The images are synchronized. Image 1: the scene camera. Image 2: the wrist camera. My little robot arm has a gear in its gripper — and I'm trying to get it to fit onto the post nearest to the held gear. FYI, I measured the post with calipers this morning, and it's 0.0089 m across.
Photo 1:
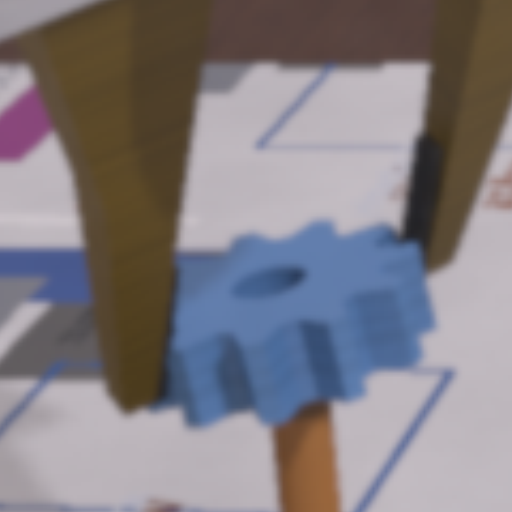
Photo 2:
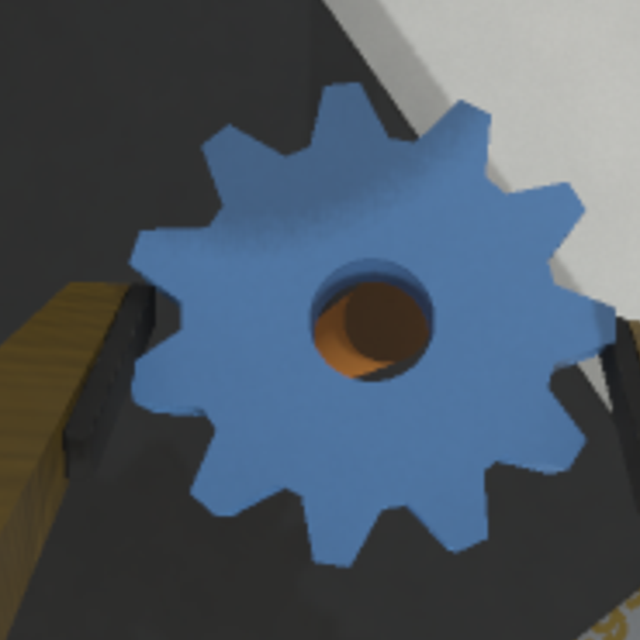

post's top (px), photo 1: [300, 408]
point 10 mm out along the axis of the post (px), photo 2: [404, 310]
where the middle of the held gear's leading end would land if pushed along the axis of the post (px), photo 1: [294, 418]
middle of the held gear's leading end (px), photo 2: [371, 337]
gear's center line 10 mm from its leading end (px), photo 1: [271, 294]
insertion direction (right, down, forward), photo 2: [-0.22, 0.07, 0.97]
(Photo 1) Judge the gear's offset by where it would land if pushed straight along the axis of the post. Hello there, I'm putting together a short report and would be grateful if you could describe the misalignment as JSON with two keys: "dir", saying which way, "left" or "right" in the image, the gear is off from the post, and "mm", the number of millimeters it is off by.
{"dir": "left", "mm": 1.0}
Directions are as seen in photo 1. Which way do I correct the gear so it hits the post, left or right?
right
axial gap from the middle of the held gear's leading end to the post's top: 8.5 mm
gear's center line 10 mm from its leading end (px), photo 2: [372, 322]
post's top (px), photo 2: [387, 319]
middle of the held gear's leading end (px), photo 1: [288, 360]
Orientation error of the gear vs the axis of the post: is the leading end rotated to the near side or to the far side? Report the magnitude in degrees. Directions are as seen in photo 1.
1.9 degrees to the far side
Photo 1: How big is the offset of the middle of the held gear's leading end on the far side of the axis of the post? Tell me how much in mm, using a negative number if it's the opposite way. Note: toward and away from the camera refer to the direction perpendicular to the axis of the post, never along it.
-3.6
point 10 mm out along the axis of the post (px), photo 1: [294, 340]
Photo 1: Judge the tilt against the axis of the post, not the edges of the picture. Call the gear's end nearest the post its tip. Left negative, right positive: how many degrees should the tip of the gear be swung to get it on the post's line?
-8.5°
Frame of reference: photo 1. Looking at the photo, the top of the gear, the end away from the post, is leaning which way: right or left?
left
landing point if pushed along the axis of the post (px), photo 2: [359, 343]
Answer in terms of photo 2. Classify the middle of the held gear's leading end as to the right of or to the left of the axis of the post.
left
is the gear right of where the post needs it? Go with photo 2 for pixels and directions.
no
